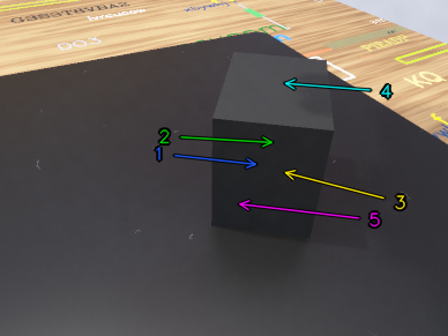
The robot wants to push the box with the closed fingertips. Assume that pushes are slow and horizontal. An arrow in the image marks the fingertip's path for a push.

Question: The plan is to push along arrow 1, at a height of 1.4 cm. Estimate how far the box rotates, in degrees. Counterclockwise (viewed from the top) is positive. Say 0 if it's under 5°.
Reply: 0
